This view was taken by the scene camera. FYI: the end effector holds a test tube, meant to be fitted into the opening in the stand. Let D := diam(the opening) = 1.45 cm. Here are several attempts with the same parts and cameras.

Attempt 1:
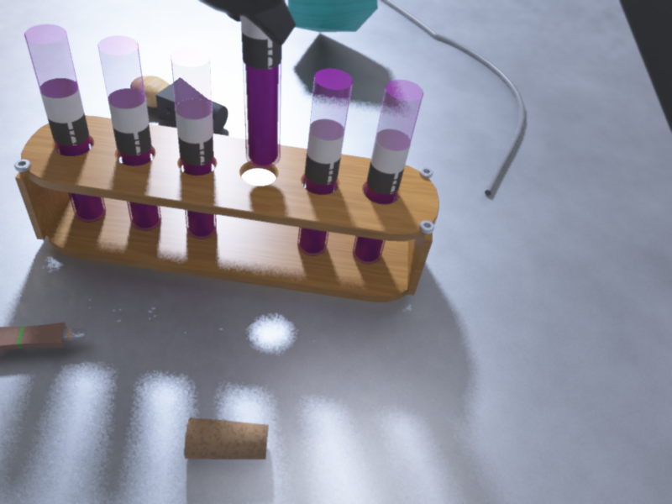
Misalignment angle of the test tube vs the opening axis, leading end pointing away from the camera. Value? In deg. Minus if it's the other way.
0

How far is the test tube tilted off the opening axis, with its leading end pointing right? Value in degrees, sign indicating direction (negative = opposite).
2

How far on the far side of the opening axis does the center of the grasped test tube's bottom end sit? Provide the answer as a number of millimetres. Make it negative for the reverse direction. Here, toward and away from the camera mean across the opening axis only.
-2.0
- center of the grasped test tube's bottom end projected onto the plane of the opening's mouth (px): [262, 175]
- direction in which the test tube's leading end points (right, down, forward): [-0.08, 0.68, 0.73]

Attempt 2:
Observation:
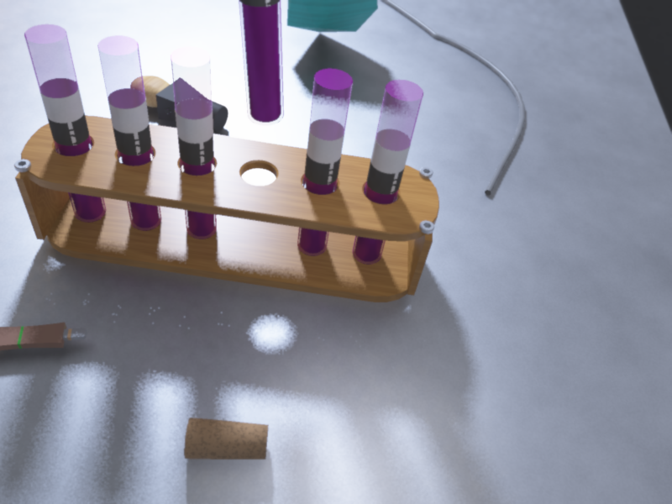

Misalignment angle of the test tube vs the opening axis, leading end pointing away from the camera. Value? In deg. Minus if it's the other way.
-4

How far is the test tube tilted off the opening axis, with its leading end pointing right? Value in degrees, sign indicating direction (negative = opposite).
5

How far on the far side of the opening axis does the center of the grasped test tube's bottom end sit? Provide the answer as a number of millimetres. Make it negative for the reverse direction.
-2.8
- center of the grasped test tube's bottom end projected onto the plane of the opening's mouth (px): [263, 177]
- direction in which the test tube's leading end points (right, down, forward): [-0.03, 0.73, 0.69]

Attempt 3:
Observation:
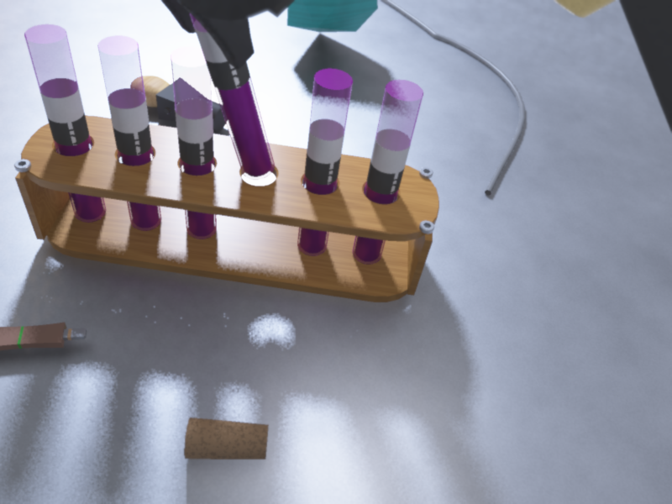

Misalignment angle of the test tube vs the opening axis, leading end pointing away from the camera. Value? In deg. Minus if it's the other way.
2

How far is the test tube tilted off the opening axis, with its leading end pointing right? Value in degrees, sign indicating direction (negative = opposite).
14

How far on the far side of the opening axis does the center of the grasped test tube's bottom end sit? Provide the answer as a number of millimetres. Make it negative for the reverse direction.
-0.3
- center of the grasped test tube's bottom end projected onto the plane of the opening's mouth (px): [258, 172]
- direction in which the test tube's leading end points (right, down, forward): [0.12, 0.64, 0.76]

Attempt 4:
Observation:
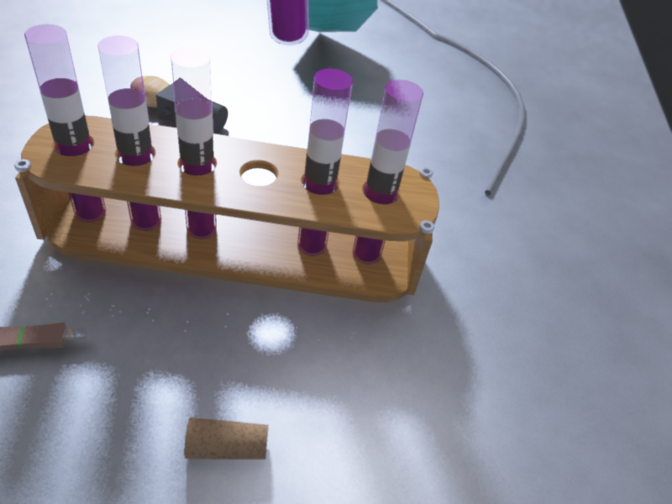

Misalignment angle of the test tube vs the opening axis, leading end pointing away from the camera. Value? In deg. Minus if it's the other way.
6

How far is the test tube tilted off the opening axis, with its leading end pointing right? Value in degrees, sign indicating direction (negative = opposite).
6

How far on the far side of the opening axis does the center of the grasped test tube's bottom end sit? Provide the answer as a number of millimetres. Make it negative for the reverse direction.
5.3
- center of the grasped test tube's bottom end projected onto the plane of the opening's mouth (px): [280, 165]
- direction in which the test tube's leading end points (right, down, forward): [-0.01, 0.59, 0.81]

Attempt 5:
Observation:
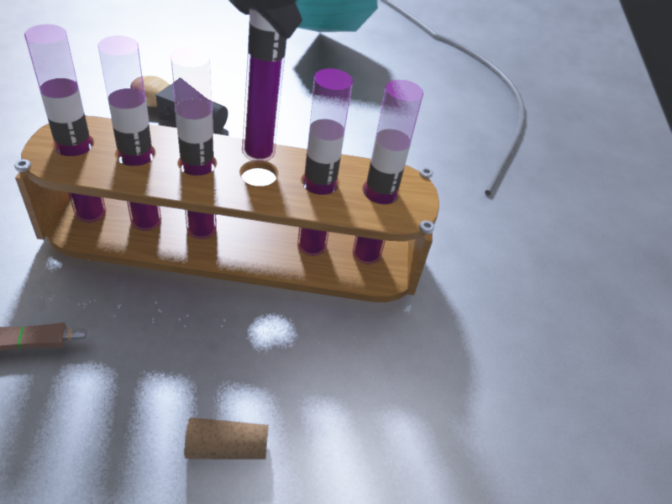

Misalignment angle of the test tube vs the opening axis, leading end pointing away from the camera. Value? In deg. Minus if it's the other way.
-4

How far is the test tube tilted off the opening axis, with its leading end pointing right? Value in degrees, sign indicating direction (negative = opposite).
-2

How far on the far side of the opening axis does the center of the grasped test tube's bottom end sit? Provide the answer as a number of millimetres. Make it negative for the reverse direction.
4.1
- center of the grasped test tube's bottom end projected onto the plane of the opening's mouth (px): [257, 165]
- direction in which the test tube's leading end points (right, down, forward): [-0.16, 0.73, 0.67]

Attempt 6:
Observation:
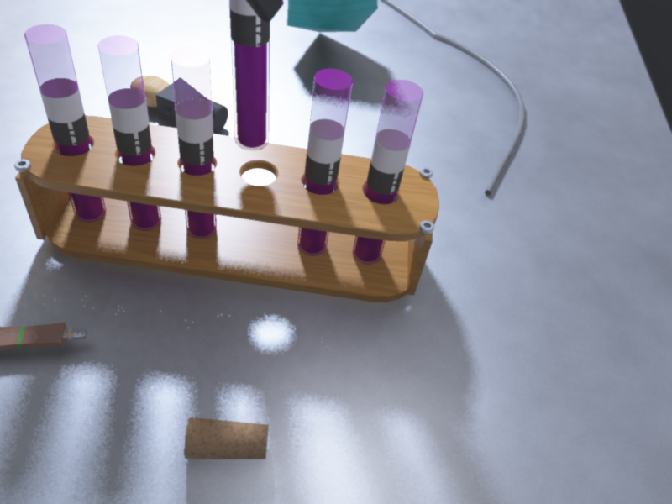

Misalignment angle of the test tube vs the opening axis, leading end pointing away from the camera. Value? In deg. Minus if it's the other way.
-2

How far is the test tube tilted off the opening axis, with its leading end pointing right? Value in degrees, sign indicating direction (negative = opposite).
2

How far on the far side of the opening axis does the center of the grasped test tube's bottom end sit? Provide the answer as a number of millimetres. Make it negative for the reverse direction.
3.0
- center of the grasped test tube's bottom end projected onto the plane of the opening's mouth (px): [251, 167]
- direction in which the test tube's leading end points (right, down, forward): [-0.09, 0.70, 0.71]

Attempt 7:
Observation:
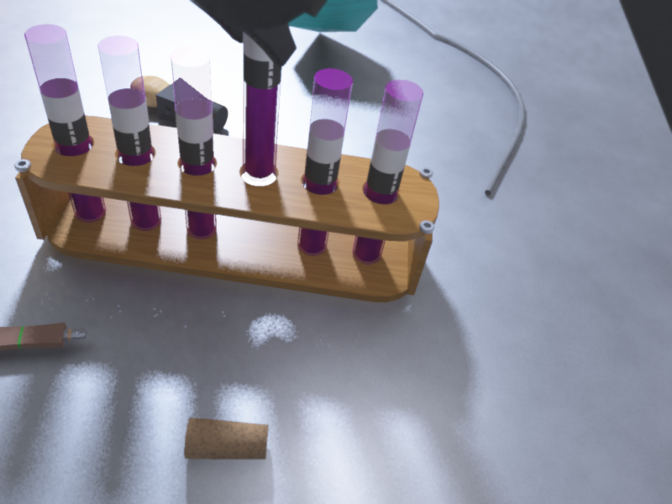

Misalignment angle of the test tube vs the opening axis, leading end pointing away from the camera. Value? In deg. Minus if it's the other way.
0

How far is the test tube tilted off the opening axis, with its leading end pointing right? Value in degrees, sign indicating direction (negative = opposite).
0

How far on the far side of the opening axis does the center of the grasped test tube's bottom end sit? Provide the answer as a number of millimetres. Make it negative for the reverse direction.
0.1
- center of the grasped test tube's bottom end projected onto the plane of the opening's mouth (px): [259, 172]
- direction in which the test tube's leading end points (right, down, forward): [-0.12, 0.67, 0.73]

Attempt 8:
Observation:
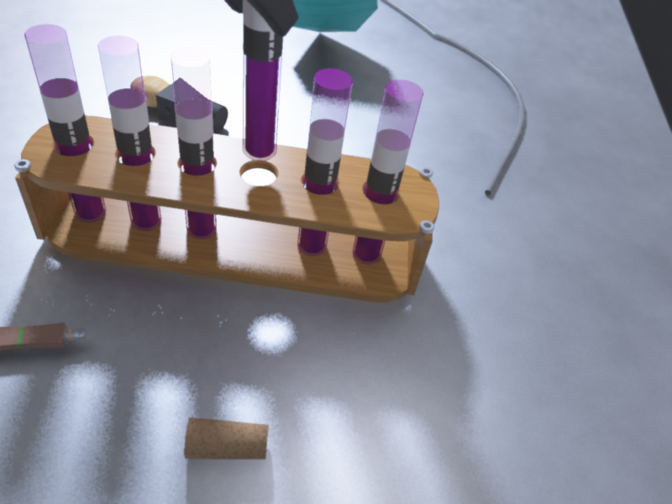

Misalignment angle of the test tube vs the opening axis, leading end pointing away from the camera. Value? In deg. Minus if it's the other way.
0

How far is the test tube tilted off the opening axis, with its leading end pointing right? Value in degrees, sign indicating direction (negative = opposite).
0

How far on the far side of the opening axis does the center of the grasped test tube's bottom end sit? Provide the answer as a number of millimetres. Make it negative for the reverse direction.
0.0
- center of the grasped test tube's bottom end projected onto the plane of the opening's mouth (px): [258, 172]
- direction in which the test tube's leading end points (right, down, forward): [-0.12, 0.67, 0.73]
